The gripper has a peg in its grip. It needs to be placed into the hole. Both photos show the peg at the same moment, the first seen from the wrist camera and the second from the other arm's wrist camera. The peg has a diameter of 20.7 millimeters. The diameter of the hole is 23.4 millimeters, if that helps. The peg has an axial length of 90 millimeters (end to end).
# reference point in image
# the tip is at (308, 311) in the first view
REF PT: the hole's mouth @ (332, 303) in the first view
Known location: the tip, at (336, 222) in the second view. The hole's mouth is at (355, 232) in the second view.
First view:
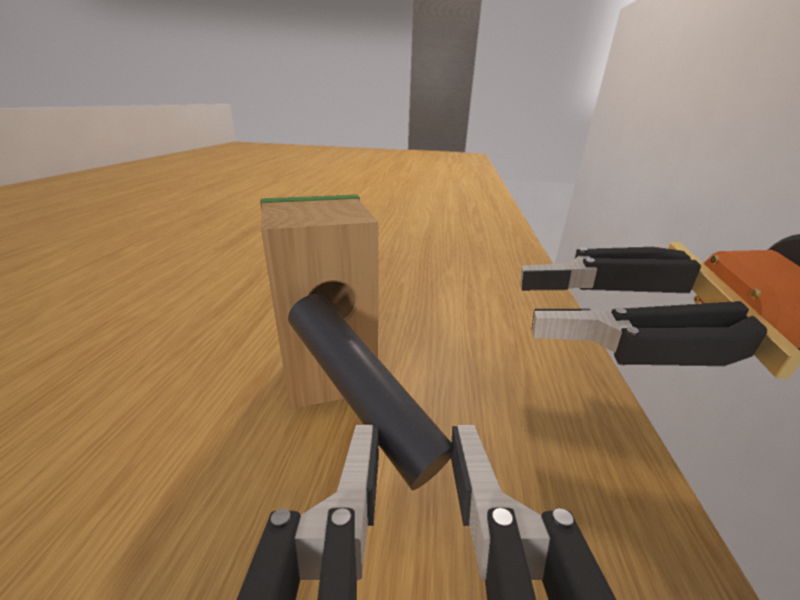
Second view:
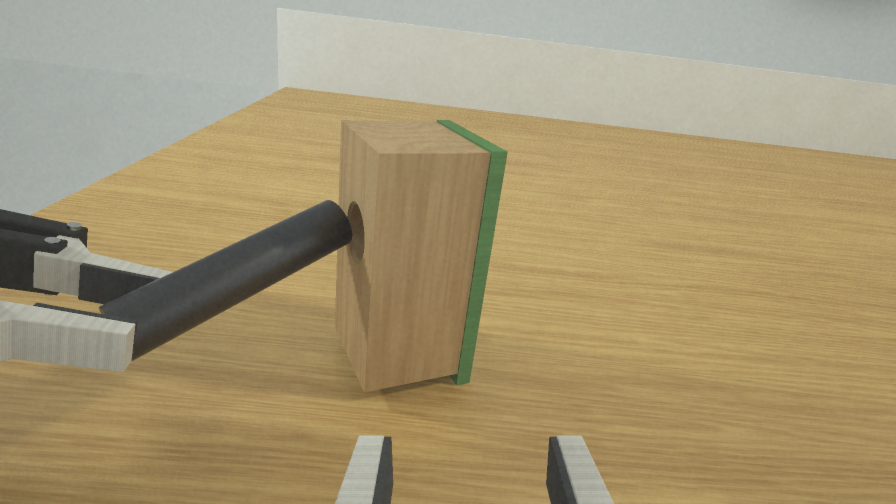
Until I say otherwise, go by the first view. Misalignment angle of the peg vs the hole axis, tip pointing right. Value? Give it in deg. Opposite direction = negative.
-19

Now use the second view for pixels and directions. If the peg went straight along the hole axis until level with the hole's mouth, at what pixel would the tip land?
(347, 221)

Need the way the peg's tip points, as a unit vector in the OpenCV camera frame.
[0.68, -0.44, 0.58]

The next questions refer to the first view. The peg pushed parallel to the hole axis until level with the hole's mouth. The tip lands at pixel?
(307, 307)

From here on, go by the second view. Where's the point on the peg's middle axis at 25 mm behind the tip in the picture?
(286, 247)

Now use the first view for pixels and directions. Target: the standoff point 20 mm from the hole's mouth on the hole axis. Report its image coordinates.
(339, 325)

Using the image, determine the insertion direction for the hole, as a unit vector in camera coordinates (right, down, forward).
[-0.30, -0.47, 0.83]

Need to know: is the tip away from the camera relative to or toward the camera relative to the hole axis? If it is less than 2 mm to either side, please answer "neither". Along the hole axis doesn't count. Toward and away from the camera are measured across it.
neither

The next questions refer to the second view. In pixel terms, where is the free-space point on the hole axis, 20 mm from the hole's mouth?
(305, 236)

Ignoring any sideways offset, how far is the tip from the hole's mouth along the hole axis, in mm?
5 mm

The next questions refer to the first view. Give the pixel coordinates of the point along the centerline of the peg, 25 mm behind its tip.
(335, 345)

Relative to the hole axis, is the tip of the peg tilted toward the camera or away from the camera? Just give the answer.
toward

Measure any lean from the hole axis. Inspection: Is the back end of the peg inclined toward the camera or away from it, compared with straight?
The back end is inclined 17° away from the camera.

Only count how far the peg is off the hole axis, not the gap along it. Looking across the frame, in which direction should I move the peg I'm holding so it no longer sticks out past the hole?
To the right.

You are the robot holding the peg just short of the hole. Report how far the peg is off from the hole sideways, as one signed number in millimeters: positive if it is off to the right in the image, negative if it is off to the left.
-12 mm
